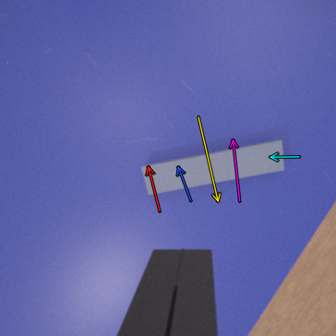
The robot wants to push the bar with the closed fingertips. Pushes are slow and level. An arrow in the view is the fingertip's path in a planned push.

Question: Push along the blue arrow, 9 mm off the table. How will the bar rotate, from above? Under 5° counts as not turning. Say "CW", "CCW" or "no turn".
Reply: CW
